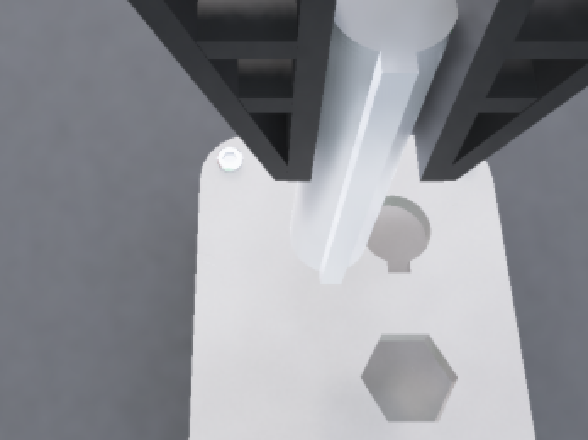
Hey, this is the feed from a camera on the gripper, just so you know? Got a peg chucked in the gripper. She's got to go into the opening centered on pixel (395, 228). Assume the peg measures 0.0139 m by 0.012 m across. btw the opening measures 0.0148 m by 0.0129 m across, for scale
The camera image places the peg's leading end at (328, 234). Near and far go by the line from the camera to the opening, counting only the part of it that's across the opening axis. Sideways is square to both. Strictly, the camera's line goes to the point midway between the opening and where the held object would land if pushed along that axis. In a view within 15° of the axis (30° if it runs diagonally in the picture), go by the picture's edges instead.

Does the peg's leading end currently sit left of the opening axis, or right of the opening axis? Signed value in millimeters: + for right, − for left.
-10.3
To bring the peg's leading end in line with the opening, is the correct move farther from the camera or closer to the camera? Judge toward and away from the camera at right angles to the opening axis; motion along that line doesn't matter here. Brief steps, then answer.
Bottom at (328, 234), opening at (395, 228)
Gap along the axis ≈ 18.8 mm
Pushed straight in, it lands at (320, 272)
Its miss has a component of 66.5 px closer to the camera
Scale that way ≈ 5.29 px/mm
Offset = 66.5 / 5.29 = 12.6 mm
=> farther
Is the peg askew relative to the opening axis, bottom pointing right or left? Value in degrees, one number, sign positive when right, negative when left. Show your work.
Bottom at (328, 234)
50 mm back along its center line: (375, 58)
If it were straight, that would be at (365, 57)
The difference has a component of 10.7 px right
At about 9.95 px/mm, that's 10.7 / 9.95 = 1.1 mm
Its rear end leans asin(1.1 / 50) = 1° that way, so its bottom points left
=> -1
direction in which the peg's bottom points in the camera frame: [-0.02, 0.50, 0.86]
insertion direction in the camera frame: [0.00, 0.51, 0.86]
